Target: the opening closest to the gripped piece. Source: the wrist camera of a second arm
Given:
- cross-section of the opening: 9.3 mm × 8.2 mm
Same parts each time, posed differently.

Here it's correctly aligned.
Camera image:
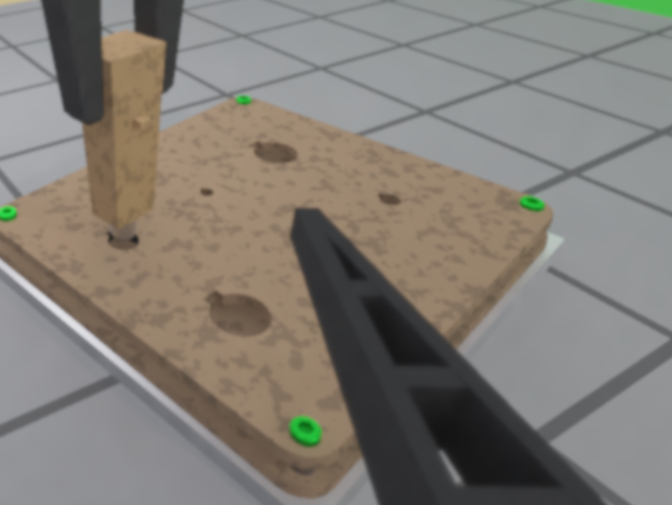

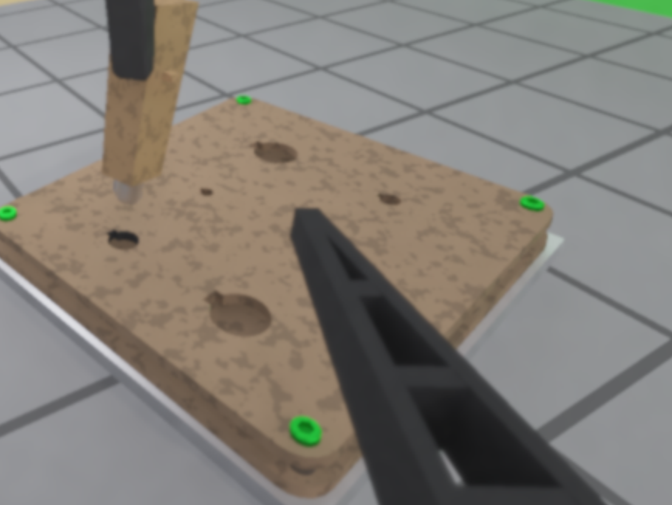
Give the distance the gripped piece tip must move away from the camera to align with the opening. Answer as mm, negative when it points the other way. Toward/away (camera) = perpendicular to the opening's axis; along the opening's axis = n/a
-1.8

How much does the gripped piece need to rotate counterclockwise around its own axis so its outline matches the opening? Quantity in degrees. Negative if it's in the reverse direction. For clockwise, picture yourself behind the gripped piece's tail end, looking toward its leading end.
-7

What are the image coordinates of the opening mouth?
(123, 240)

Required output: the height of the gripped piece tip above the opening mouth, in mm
11.2 mm

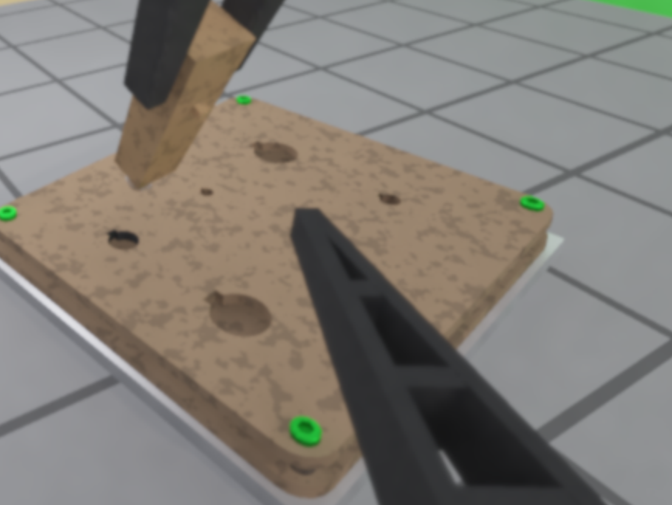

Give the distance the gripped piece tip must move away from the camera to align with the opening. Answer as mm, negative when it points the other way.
-1.7

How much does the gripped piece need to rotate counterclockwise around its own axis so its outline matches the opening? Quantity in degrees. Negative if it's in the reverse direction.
2

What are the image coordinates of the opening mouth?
(123, 240)

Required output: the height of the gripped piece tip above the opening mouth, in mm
16.4 mm
